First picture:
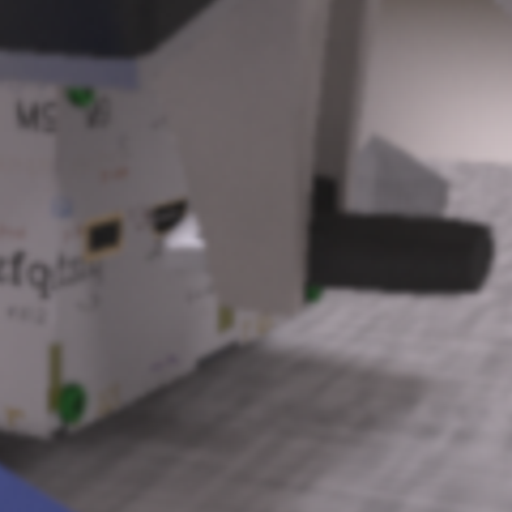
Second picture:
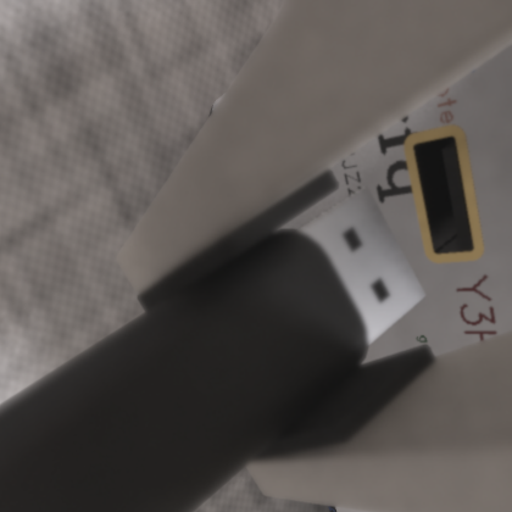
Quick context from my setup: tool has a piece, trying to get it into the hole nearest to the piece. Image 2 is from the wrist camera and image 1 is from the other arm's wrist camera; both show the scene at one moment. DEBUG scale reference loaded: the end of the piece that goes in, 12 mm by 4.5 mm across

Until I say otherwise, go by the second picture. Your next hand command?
Tilt the piece's back end 3° away from the camera, pivoting on its tip. Turn it 19° clockwise, as seen from its back end. Shift the piece 0.6 mm away from the camera. Then guide it straight in.
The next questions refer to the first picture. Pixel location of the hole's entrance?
(103, 236)
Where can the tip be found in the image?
(177, 240)
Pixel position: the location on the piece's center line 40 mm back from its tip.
(421, 255)
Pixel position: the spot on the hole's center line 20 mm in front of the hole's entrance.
(217, 248)
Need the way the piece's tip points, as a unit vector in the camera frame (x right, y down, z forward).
[-0.89, -0.05, 0.45]
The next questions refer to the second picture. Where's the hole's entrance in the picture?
(444, 198)
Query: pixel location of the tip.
(379, 250)
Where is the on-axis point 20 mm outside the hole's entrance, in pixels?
(332, 281)
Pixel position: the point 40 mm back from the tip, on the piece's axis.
(81, 473)
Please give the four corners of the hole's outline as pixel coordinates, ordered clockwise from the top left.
(412, 144), (455, 135), (474, 251), (434, 254)
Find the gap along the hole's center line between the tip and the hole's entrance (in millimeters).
13.1 mm
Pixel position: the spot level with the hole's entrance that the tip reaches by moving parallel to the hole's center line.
(450, 197)
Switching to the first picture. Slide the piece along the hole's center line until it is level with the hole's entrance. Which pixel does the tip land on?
(104, 232)
